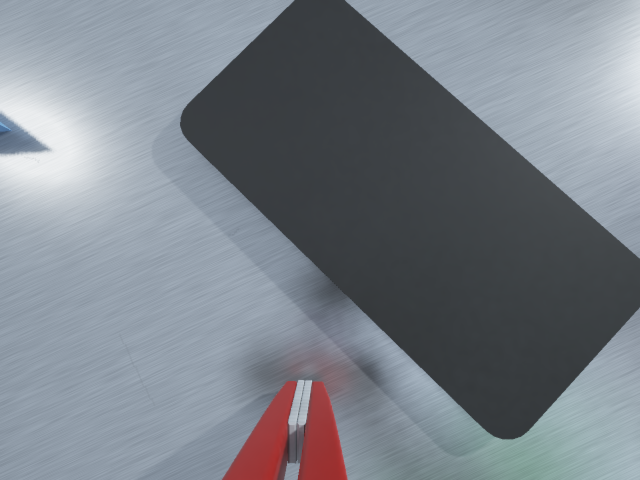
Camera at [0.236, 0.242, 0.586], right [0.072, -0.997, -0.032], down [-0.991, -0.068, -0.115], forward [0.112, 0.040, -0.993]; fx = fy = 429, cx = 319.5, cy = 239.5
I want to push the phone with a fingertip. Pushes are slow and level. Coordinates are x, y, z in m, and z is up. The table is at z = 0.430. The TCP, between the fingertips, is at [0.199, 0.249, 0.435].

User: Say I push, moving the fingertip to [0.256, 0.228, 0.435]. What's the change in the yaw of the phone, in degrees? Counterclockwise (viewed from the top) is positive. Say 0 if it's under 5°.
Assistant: 0
